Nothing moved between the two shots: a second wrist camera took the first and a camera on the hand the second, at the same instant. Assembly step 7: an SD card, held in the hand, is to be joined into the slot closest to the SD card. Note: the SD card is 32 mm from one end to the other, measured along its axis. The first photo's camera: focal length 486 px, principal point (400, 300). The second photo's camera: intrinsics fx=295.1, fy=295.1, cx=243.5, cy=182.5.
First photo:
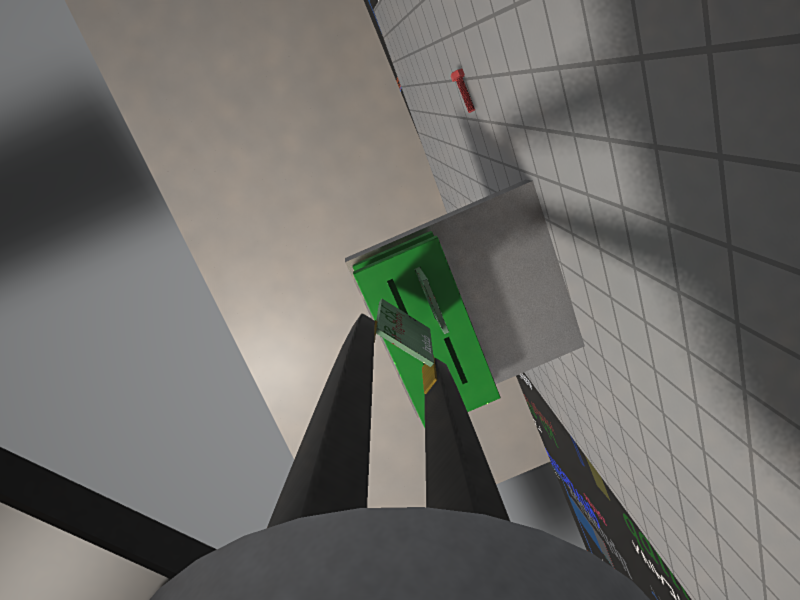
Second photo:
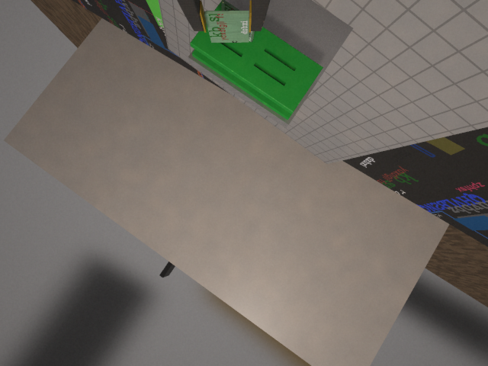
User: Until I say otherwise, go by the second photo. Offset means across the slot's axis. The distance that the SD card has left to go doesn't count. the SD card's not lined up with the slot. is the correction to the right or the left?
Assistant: to the left
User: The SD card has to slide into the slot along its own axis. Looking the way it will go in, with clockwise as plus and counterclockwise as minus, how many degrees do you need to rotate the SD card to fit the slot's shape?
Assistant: +33.9°
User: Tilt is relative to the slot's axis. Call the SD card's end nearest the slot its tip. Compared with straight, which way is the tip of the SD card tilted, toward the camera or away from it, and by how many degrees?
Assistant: Away from the camera, 5.9°
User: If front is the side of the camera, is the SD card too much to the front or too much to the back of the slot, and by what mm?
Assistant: Too much to the front, 1.3 mm.
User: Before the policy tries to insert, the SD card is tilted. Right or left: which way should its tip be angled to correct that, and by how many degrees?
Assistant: Left, 4.3 degrees
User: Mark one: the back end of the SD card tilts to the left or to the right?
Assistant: left
